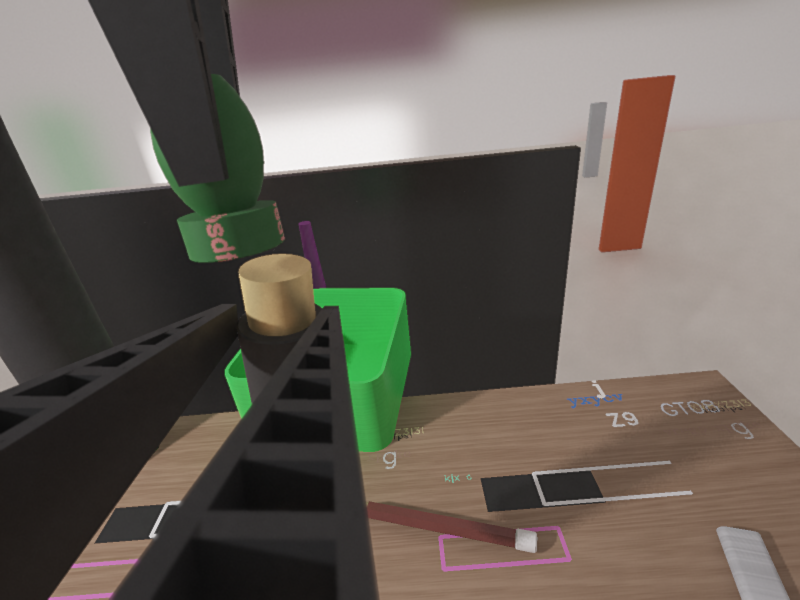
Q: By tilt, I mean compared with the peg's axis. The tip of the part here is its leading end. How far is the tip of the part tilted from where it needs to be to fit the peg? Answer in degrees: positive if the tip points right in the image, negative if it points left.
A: +6°
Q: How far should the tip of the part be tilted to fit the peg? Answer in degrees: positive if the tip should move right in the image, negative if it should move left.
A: -6°
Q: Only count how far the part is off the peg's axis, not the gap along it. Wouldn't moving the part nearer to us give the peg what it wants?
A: No
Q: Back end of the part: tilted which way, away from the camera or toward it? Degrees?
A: Away from the camera, 9°
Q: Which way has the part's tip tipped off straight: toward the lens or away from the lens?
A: Toward the lens, by 9°.
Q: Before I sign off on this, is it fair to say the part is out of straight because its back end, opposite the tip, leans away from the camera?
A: Yes
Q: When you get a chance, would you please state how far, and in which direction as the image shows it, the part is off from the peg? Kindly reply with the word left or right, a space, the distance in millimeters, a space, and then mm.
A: left 9.2 mm
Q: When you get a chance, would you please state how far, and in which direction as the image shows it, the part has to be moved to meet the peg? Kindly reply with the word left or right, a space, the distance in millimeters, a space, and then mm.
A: right 9.2 mm
